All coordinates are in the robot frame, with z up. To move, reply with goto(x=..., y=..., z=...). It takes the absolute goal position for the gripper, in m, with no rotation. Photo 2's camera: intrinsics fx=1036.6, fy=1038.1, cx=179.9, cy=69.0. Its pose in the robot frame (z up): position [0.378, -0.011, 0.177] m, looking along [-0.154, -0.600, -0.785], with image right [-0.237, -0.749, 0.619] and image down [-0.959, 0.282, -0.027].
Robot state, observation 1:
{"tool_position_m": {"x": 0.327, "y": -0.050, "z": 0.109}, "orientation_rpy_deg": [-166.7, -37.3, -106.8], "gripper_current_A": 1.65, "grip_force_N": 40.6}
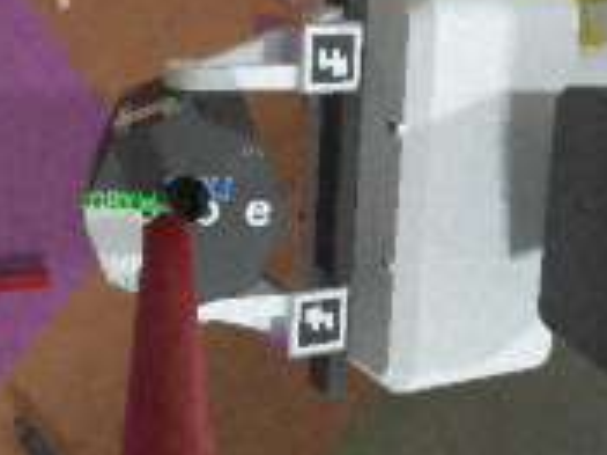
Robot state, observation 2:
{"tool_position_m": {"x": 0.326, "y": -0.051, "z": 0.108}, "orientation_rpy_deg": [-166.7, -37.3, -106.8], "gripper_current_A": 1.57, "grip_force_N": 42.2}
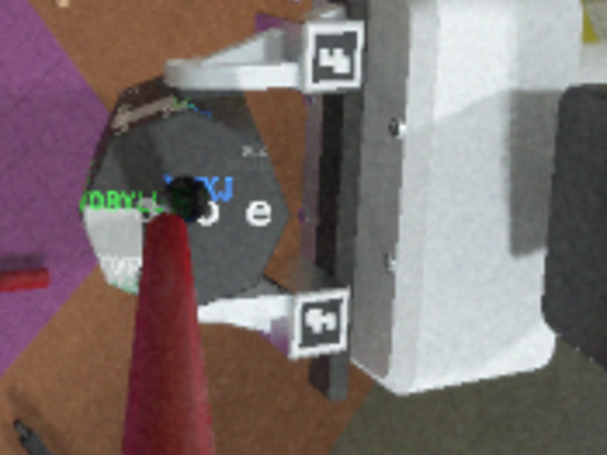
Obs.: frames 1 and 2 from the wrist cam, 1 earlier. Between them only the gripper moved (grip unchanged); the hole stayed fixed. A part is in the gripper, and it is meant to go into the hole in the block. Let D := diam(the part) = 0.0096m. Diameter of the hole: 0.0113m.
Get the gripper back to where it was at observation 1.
goto(x=0.327, y=-0.050, z=0.109)
